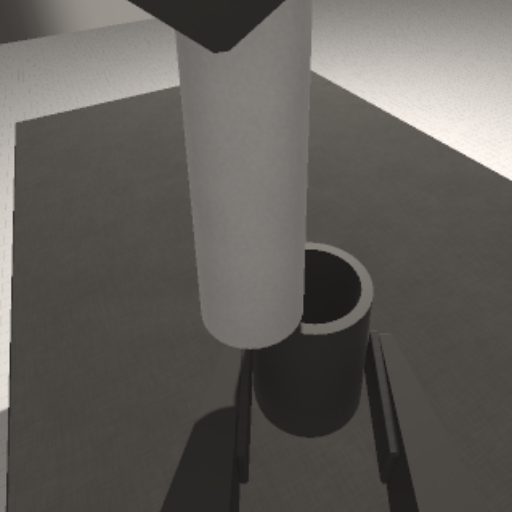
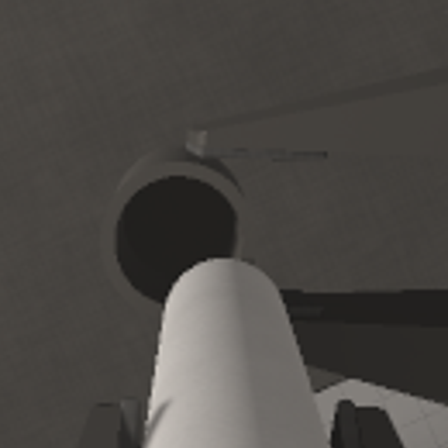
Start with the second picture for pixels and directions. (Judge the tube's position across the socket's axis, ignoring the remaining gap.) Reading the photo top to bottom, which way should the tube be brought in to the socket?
Toward the top
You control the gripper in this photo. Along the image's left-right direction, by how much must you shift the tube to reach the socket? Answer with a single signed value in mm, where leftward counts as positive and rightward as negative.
+8.1 mm
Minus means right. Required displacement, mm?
8.1 mm
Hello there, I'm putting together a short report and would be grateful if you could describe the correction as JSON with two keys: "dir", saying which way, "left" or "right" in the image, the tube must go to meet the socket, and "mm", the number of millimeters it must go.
{"dir": "left", "mm": 8.1}
